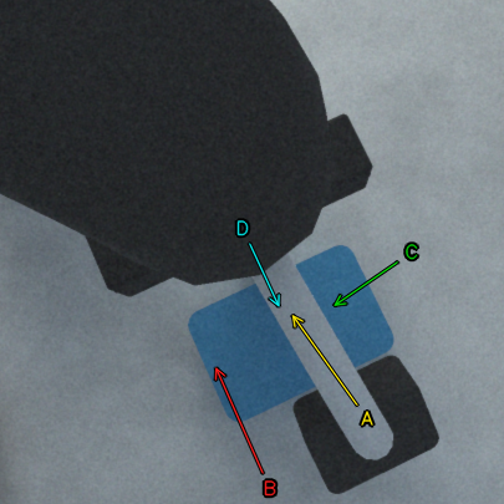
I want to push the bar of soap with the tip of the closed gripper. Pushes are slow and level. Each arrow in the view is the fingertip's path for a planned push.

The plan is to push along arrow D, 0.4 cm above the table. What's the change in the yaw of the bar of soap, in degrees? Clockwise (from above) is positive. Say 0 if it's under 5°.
0
